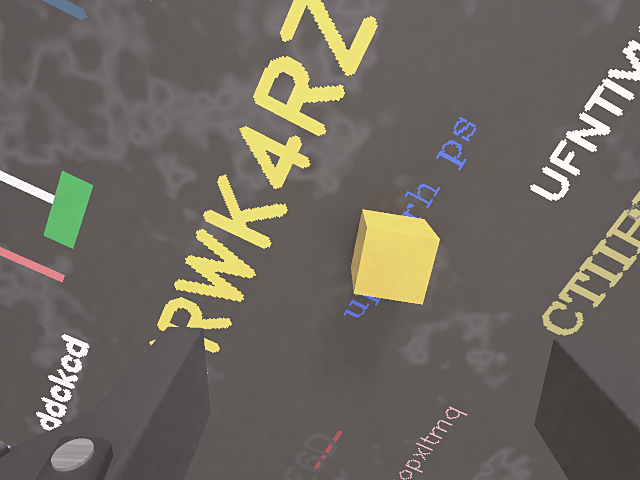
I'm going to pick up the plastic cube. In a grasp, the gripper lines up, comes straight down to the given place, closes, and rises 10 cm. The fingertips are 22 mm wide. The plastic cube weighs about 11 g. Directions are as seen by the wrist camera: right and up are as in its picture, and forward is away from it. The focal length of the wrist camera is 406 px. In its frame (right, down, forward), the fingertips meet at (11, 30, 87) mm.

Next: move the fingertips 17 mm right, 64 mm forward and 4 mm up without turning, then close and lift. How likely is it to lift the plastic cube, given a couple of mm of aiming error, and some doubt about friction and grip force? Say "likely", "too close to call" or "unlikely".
too close to call

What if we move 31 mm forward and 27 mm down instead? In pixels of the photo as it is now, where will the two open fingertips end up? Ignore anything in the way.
(236, 429) and (484, 438)

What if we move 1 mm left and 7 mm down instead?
(202, 406) and (538, 418)

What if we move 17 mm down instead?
(207, 453) and (543, 466)

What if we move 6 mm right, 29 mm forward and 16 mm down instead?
(257, 397) and (510, 406)

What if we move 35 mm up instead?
(207, 213) and (543, 221)
